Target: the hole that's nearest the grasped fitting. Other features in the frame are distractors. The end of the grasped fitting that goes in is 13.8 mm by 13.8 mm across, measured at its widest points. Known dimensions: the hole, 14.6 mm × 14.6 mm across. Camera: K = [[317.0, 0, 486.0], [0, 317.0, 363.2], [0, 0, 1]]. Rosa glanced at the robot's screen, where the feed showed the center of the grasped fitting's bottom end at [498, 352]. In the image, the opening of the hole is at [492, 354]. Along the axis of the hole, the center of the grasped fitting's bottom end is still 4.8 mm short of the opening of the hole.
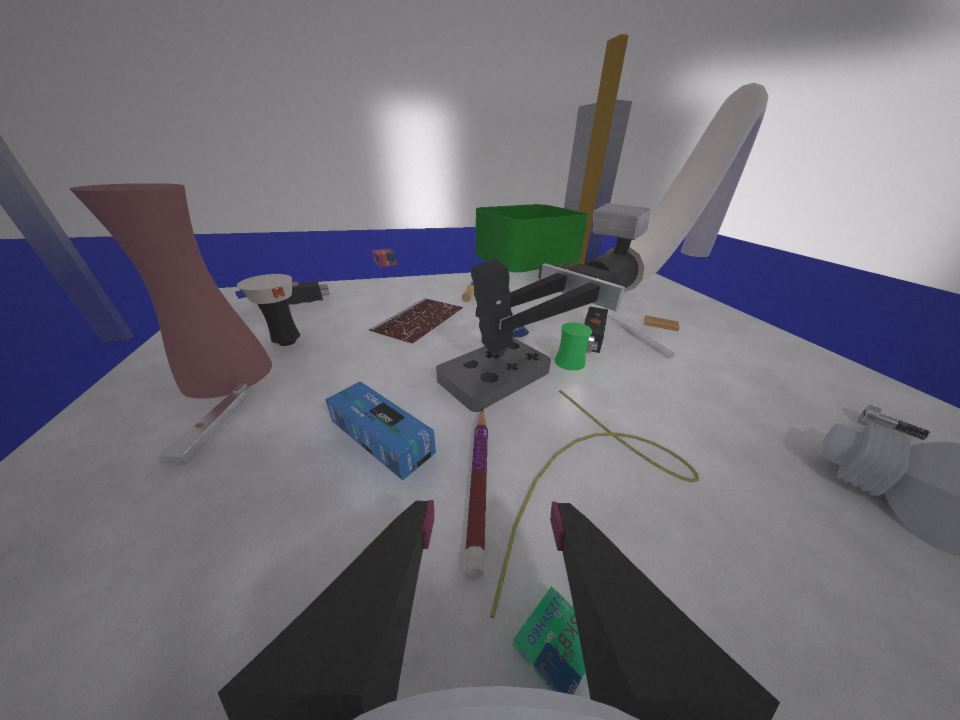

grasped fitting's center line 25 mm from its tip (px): [495, 328]
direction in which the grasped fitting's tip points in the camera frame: [0.11, 0.74, 0.66]
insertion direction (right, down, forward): [-0.03, 0.83, 0.55]
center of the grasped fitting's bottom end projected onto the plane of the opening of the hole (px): [498, 356]
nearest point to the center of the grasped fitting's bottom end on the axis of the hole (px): [493, 349]

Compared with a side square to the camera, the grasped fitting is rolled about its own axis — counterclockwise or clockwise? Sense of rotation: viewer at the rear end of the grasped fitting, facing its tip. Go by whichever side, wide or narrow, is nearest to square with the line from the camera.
counterclockwise

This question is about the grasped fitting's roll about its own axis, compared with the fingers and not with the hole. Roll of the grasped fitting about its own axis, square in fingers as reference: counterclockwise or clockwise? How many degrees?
Hard to tell from this view: somewhere between 39° clockwise and 11° clockwise. A closer look or another angle would help.

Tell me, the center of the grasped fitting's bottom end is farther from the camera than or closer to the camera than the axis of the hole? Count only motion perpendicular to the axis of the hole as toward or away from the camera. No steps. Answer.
closer

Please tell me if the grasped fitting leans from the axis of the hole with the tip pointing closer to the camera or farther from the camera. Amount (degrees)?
9° farther

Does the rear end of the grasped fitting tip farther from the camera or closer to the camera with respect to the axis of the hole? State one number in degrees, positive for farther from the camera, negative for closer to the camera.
-9

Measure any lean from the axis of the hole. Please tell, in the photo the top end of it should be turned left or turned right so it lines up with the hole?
right

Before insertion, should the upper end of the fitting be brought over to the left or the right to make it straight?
right

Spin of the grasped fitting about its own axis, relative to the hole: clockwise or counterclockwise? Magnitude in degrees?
Hard to tell from this view: probably between 23° clockwise and 6° counterclockwise. I'd look again from closer, or from another side.

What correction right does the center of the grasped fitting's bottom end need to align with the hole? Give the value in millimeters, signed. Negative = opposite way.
-4.9
